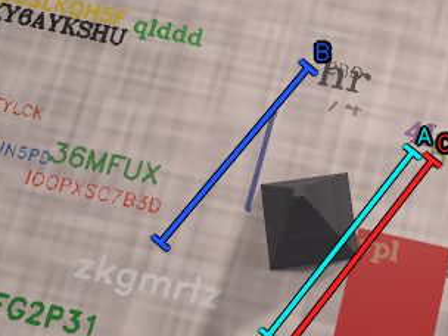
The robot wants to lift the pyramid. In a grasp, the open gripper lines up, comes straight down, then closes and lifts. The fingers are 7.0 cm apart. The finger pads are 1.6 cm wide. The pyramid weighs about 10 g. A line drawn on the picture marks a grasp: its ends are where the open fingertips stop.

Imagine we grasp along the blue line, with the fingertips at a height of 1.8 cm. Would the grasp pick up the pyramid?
No.
